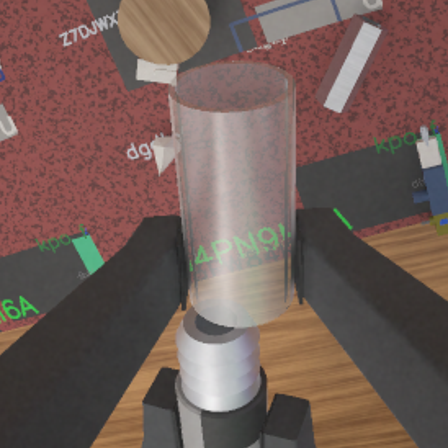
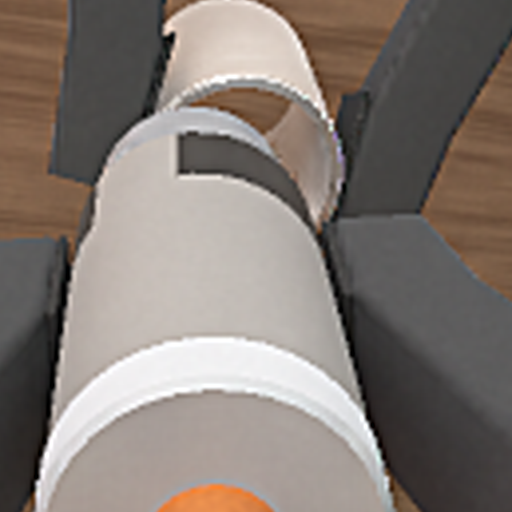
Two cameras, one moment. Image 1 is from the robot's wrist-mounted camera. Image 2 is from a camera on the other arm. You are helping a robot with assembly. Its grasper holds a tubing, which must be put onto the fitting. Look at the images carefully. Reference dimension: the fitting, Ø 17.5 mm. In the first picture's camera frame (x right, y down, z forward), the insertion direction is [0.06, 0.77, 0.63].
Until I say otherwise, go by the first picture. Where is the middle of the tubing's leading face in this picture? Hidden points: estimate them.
(241,292)
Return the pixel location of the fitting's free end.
(216,320)
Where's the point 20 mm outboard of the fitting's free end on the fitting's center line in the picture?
(210,241)
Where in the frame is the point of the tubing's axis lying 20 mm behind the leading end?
(237,206)
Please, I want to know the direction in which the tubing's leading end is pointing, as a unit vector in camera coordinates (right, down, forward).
[0.06, 0.77, 0.63]
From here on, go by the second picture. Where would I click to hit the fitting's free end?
(192,184)
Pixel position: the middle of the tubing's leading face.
(243,173)
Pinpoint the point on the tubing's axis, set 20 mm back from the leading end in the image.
(234,123)
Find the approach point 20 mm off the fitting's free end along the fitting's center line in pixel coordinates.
(188,131)
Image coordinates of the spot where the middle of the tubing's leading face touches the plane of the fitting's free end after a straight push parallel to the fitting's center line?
(246,195)
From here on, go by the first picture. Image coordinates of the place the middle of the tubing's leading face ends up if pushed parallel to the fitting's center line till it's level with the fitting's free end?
(242,320)
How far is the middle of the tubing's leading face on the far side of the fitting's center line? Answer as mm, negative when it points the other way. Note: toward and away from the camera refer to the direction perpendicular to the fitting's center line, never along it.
-1
